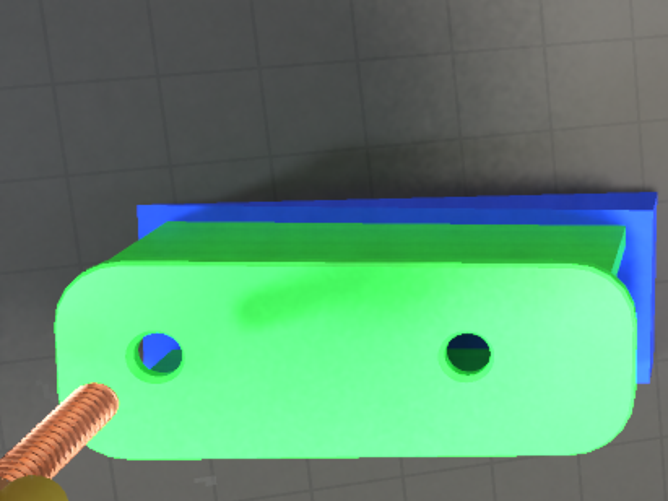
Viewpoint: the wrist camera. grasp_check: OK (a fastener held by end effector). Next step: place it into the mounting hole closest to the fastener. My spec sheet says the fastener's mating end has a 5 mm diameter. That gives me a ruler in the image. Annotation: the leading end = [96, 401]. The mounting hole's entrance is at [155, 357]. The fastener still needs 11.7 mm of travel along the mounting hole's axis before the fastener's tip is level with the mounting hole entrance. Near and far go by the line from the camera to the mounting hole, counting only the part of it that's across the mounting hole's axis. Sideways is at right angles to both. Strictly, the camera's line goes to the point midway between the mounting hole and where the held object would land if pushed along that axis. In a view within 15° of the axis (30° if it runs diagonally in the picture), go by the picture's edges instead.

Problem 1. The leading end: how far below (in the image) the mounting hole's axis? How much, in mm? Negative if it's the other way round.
-0.6

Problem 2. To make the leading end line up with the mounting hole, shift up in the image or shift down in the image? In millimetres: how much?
Down, 0.6 mm

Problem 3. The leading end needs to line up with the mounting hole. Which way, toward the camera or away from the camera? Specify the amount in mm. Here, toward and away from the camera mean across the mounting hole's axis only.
Away, 1.1 mm

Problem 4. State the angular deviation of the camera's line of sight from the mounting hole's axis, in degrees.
38 degrees

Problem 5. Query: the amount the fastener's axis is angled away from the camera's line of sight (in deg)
43 degrees

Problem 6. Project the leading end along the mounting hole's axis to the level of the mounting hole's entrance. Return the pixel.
[158, 348]
